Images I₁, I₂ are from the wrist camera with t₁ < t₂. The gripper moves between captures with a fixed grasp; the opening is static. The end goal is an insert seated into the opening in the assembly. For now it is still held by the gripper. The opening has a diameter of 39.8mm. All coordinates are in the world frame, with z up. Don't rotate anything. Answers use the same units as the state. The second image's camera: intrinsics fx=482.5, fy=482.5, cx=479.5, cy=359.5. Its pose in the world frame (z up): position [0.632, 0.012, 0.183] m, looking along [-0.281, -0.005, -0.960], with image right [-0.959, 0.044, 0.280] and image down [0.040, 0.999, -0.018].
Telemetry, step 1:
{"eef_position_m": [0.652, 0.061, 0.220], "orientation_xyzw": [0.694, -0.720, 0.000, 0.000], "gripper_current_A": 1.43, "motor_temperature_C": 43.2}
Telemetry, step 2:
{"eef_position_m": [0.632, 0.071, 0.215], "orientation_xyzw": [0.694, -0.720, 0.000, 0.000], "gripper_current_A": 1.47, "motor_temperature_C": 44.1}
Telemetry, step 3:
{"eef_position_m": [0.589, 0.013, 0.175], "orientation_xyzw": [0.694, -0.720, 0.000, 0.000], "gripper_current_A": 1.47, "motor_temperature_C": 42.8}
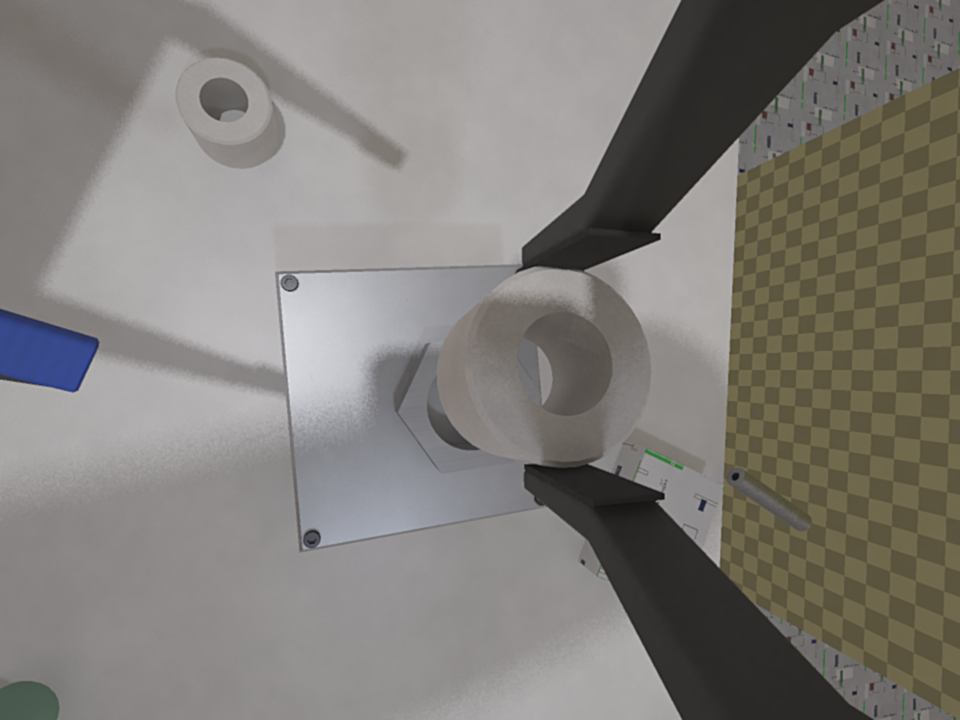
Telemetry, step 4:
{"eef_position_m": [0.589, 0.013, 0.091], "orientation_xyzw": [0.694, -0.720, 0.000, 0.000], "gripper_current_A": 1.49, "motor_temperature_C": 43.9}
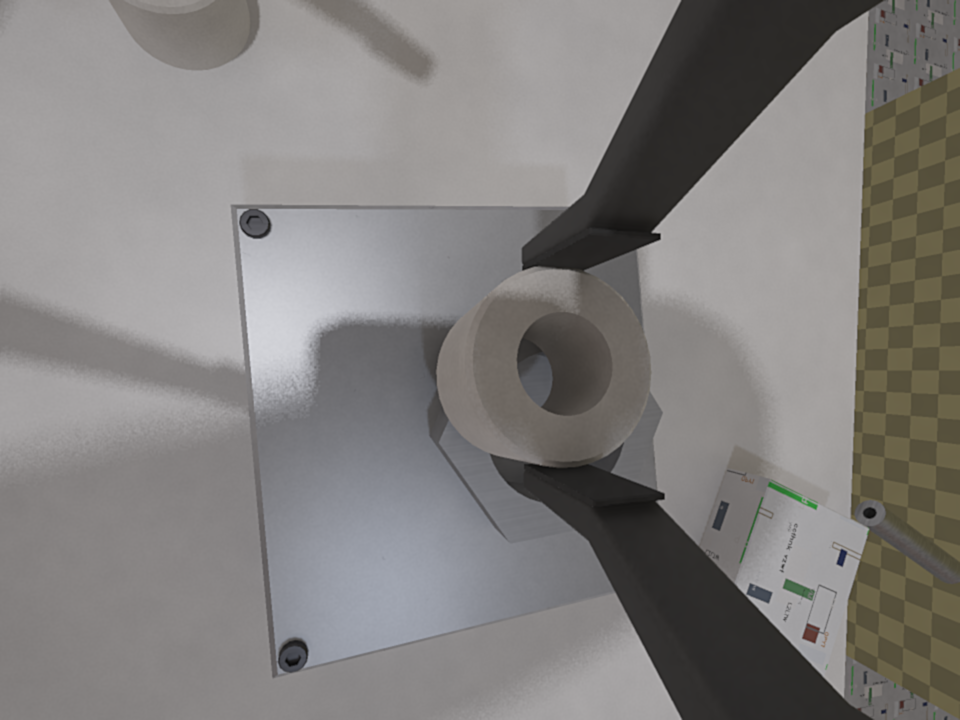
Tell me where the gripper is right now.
[0.589, 0.013, 0.091]
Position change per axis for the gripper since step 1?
[-0.063, -0.048, -0.129]
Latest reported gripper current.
1.49 A
